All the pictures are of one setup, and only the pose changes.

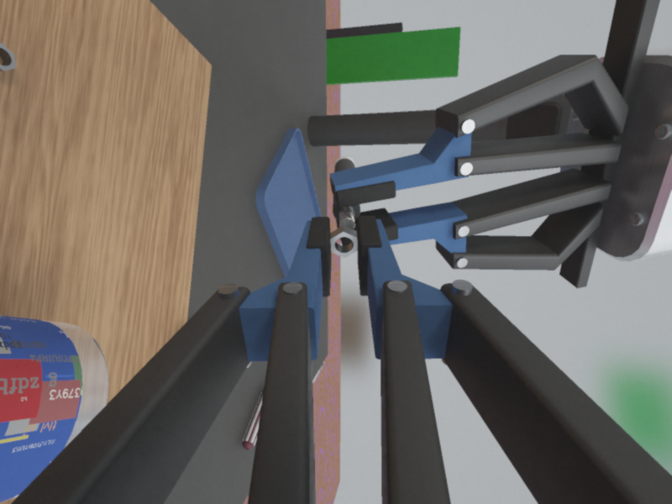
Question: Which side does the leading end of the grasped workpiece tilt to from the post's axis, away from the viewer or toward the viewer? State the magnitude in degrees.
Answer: toward, 3°

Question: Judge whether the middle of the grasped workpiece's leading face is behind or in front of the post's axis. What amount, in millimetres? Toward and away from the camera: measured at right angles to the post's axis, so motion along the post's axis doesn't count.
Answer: behind, 5 mm
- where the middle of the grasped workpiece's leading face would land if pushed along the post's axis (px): [344, 237]

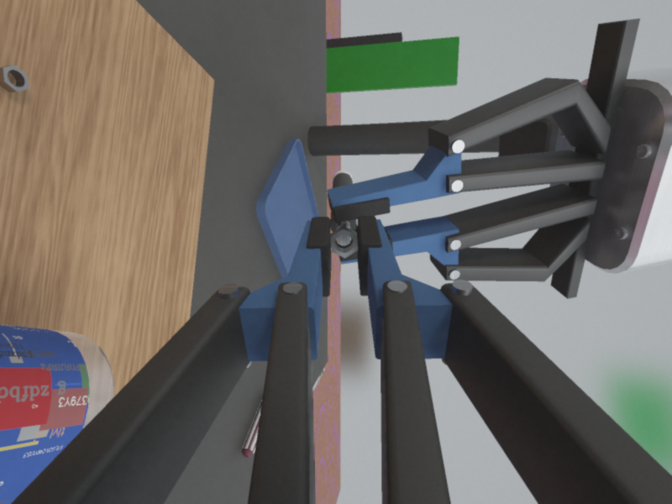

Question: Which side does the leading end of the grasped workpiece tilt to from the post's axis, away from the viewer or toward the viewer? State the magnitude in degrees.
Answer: away, 9°

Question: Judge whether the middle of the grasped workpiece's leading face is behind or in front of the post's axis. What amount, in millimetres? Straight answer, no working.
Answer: in front, 2 mm
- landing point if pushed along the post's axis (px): [343, 235]

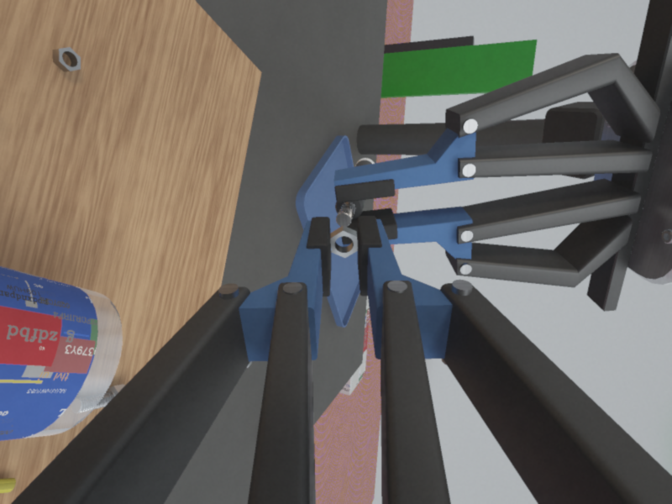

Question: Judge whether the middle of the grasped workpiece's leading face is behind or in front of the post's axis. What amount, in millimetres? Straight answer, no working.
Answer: behind, 5 mm
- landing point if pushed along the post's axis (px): [345, 234]

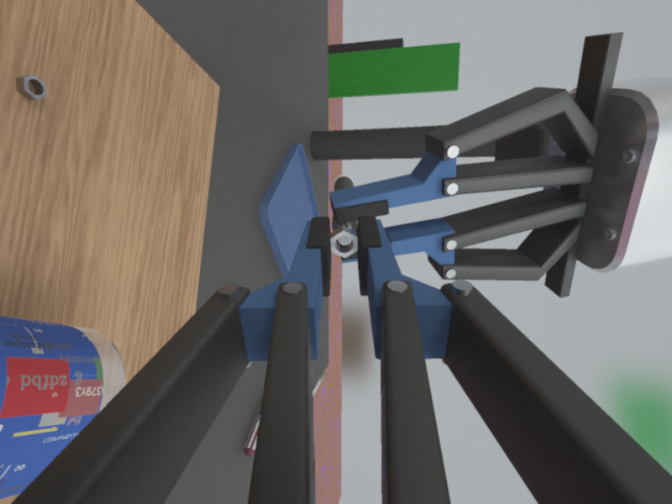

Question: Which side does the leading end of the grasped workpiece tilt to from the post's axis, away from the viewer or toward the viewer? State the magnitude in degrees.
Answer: 0°

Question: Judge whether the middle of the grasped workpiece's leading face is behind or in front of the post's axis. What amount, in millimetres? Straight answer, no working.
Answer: in front, 5 mm
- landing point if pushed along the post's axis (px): [343, 227]

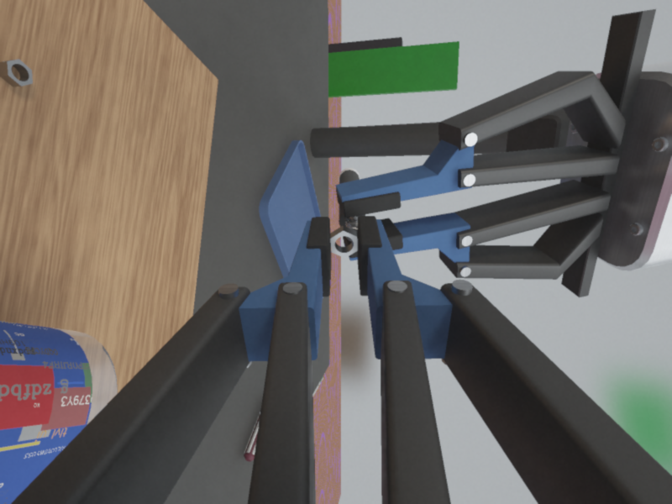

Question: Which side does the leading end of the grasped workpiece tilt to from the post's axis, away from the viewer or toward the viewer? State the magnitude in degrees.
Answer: 0°

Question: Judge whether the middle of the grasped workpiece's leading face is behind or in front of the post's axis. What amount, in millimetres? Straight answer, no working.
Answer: 0 mm
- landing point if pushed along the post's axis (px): [343, 236]

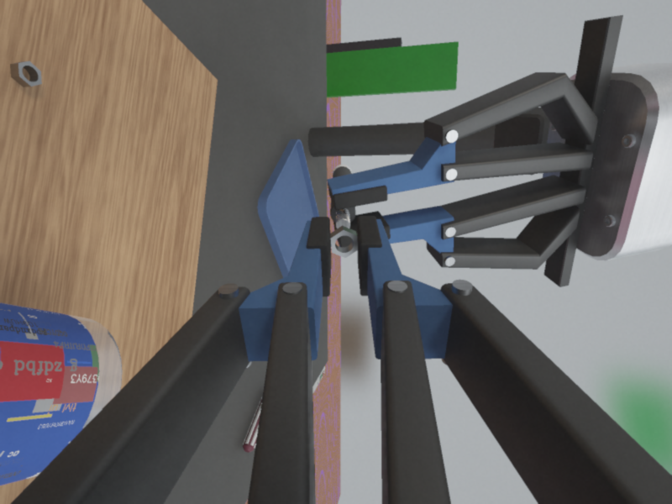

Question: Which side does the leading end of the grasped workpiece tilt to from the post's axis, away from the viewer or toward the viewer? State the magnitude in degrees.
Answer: away, 4°

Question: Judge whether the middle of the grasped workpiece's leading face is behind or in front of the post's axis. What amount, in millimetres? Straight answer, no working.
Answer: 0 mm
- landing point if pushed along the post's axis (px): [343, 226]

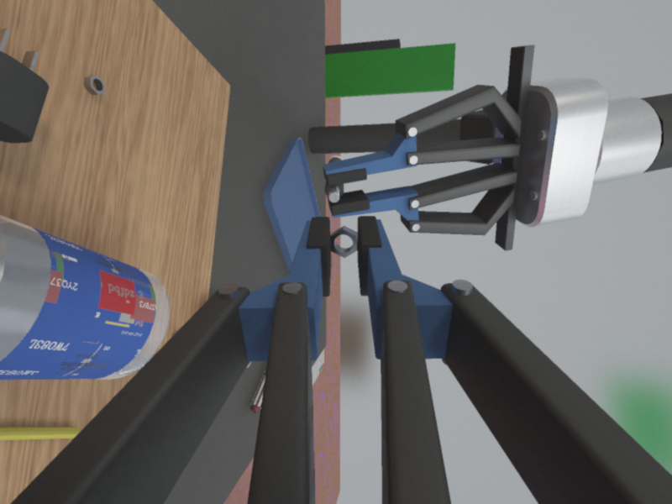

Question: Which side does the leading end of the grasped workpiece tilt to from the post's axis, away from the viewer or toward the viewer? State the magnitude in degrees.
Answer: away, 8°

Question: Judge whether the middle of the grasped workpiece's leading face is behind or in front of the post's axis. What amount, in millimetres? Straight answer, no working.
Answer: in front, 7 mm
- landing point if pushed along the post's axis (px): [343, 185]

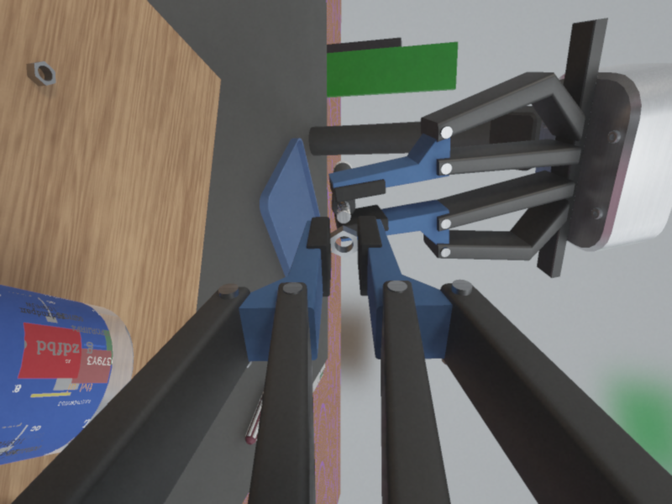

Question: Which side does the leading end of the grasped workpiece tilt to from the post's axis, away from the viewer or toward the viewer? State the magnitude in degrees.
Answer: 0°

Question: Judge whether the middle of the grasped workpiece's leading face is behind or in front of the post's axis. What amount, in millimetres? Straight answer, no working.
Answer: 0 mm
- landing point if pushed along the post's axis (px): [343, 217]
